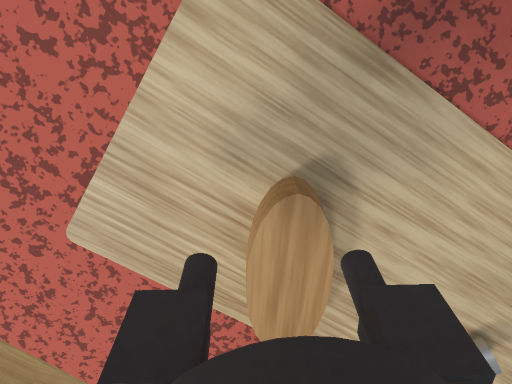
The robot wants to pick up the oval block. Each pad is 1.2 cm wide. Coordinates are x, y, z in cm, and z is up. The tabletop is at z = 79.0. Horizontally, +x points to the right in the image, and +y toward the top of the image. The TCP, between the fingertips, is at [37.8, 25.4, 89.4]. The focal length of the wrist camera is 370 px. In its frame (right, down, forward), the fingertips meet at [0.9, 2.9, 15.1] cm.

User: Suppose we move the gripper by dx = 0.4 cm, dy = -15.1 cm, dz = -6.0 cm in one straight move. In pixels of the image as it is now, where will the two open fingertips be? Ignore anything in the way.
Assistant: [239, 382] and [307, 380]

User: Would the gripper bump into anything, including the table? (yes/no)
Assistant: no
